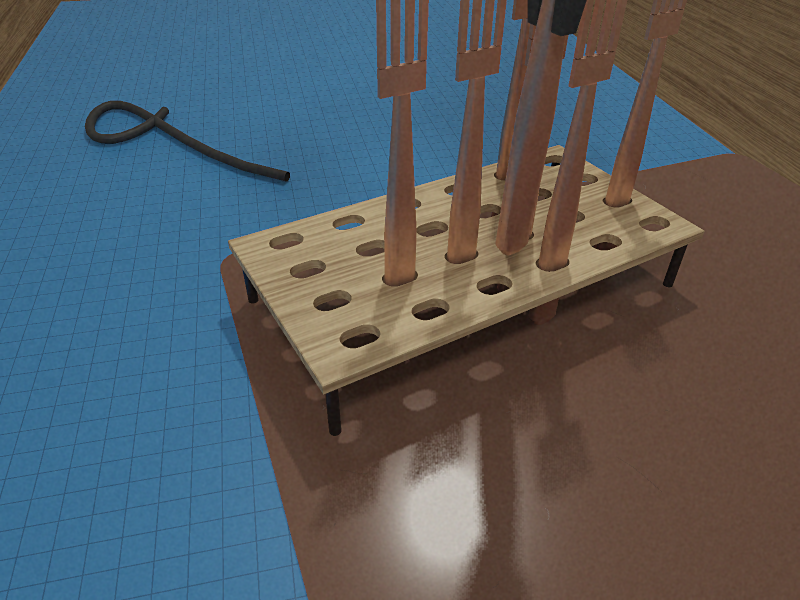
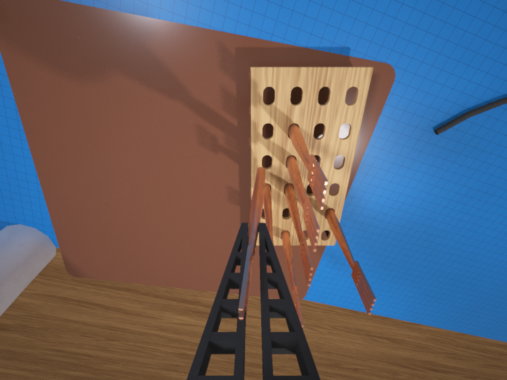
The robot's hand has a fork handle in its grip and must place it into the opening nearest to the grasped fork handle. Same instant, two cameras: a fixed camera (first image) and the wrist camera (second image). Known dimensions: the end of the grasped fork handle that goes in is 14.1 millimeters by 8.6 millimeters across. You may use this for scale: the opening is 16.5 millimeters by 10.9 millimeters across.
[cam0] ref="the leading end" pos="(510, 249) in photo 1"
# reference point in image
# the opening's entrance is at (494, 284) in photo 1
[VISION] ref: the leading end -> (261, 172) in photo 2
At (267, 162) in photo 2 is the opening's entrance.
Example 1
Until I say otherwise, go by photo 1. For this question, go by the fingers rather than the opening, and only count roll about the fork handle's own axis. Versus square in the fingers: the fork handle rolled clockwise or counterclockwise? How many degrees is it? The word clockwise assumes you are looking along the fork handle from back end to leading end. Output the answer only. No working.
0 degrees
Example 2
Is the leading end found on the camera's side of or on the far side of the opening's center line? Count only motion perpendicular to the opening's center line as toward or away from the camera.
Camera's side
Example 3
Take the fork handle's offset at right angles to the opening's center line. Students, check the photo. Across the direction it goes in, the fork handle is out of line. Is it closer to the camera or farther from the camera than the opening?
Closer
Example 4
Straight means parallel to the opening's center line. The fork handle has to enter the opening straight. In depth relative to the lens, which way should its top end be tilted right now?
Away from the lens
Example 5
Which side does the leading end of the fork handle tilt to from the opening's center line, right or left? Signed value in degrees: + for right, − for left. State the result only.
-2
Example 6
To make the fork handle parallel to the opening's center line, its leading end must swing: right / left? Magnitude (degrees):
Right, 2 degrees
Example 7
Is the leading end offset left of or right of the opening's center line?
Right
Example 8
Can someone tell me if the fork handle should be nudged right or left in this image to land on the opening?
It should be nudged left.
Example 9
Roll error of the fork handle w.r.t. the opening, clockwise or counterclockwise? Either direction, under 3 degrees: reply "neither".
neither
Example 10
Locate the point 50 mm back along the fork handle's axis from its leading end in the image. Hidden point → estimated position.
(531, 138)
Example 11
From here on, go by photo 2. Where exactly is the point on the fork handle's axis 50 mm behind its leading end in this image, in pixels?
(257, 198)
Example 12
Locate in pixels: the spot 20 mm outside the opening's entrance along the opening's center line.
(268, 170)
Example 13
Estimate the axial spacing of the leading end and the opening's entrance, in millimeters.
22 mm
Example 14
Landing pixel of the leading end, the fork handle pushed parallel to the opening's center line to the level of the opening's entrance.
(260, 162)
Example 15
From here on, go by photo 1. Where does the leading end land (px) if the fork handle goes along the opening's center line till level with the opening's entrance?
(504, 292)
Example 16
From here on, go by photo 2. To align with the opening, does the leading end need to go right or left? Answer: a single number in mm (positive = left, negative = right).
-6
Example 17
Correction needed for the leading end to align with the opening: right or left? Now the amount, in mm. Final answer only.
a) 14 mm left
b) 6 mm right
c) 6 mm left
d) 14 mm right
b
